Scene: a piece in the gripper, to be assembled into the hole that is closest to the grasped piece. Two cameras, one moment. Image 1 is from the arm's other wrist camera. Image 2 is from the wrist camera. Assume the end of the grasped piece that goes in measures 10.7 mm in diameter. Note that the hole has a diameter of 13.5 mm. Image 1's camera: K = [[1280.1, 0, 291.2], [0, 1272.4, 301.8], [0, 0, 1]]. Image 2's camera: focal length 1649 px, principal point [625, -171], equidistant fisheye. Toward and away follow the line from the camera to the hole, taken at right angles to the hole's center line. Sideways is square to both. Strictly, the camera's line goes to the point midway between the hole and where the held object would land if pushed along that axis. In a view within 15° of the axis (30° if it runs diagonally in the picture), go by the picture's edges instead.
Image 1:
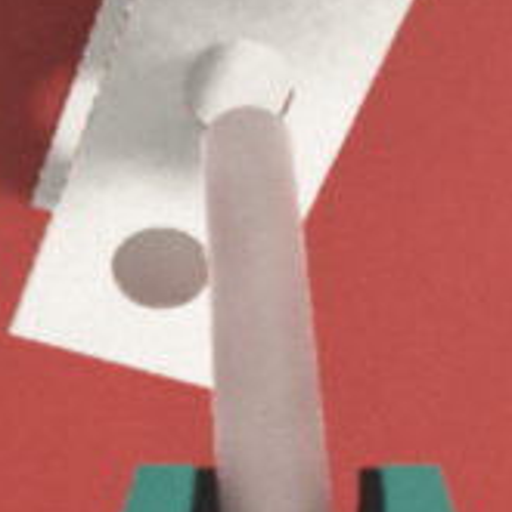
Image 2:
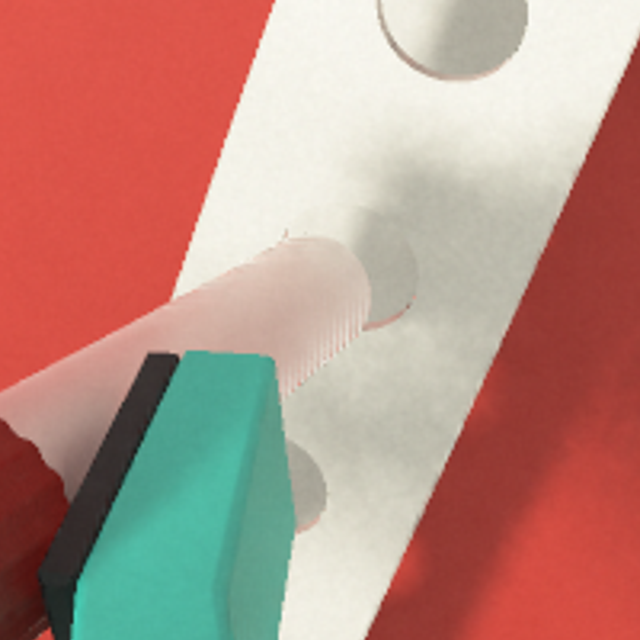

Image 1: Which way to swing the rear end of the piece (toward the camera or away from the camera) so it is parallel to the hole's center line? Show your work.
If it were straight, the piece would be seen about 28° from end-on
It's seen about 44° from end-on
Its rear end leans 44 - 28 = 16° away from the camera, so its tip points toward the camera
Final answer: toward

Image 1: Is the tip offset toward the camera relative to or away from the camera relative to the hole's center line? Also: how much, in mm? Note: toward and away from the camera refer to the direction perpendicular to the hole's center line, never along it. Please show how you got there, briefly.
Image 1: tip at [247, 135], hole at [238, 90]
Image 2: tip at [316, 291], hole at [348, 267]
Let g be the gap along the axis, d the offset away from image 1's camera, and s the offset to the right in image 1
s ≈ 0.5 mm
In image 1 it looks 5.3 mm out along the axis: 0.44 g + 0.9 d = 5.3
In image 2 it looks 3.3 mm out along the axis: 0.52 g - 0.71 d + 0.48 s = 3.3
Solving: g = 8.4 mm, d = 1.8 mm
Final answer: 1.8 mm away

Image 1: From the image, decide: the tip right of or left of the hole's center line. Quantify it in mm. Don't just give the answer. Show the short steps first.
Tip at [247, 135], hole at [238, 90]
Gap along the axis ≈ 8.4 mm
Pushed straight in, it lands at [243, 103]
Its miss has a component of 3.7 px right
Scale that way ≈ 8.18 px/mm
Offset = 3.7 / 8.18 = 0.5 mm
Final answer: 0.5 mm right
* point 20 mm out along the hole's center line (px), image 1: [246, 170]
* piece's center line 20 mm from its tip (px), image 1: [256, 264]
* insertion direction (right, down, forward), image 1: [-0.08, -0.58, 0.81]
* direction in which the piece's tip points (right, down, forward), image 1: [-0.07, -0.78, 0.62]
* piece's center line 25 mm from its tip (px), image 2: [221, 356]
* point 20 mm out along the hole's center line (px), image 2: [286, 374]
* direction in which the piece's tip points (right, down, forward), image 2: [0.10, 0.07, 0.99]
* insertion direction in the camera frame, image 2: [0.11, -0.20, 0.97]
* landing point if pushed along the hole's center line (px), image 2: [340, 250]

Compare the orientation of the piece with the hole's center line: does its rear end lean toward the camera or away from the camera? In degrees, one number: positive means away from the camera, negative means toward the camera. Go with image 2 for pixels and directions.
-14

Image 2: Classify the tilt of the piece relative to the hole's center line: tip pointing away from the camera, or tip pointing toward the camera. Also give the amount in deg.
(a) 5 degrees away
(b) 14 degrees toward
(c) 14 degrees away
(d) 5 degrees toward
c
